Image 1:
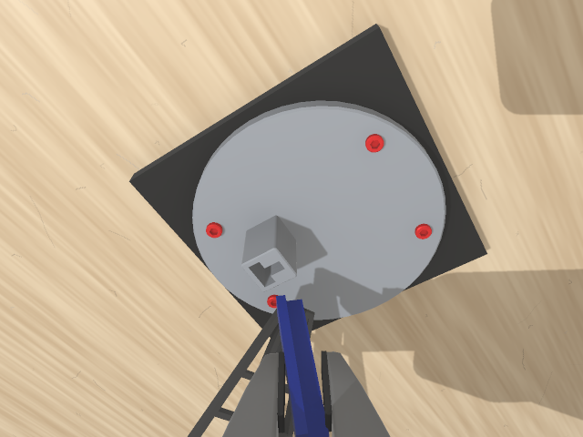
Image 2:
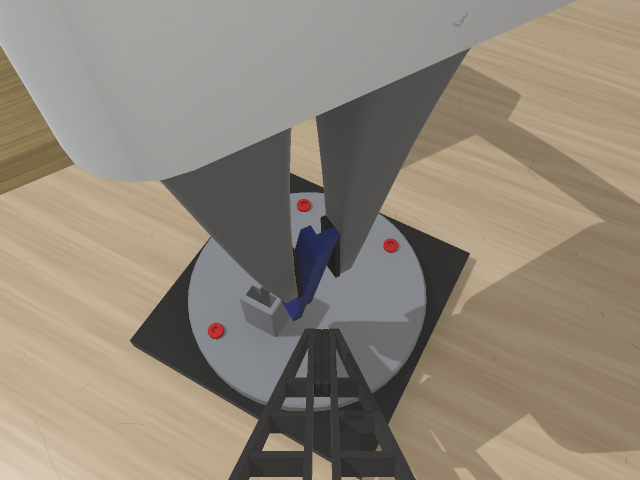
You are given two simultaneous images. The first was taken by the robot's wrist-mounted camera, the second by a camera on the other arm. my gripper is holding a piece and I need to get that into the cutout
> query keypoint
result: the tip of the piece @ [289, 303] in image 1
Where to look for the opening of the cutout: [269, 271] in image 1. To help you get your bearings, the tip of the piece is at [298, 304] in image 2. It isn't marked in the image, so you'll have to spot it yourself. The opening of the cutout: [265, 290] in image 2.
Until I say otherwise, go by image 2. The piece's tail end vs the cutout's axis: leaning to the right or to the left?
right

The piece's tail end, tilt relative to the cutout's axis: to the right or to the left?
right

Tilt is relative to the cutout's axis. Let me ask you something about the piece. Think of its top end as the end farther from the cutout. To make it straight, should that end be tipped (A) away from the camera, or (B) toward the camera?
A

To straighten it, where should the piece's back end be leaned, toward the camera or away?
It should be leaned away from the camera.

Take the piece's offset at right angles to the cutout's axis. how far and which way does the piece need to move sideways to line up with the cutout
9.8 mm left

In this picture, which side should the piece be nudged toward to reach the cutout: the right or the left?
It should be nudged toward the left.

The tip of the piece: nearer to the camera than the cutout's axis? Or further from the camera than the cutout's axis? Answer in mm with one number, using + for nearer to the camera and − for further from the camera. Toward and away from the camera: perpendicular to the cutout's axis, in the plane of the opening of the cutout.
8.3

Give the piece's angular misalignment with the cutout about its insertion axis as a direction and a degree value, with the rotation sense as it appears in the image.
clockwise 30 deg
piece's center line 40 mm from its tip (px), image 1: [309, 420]
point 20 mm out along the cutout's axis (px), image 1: [266, 315]
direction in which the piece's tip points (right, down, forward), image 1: [-0.14, -0.64, 0.76]
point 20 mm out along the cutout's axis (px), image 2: [259, 260]
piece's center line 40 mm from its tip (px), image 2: [319, 246]
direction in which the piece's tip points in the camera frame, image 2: [-0.17, 0.48, 0.86]
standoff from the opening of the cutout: 2.6 mm
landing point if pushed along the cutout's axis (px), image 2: [298, 308]
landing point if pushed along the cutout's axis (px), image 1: [289, 297]

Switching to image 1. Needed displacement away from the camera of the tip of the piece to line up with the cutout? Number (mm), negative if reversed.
-10.9

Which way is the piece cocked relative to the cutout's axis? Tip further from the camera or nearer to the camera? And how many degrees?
nearer, 7°

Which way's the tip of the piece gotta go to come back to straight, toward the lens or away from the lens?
Away
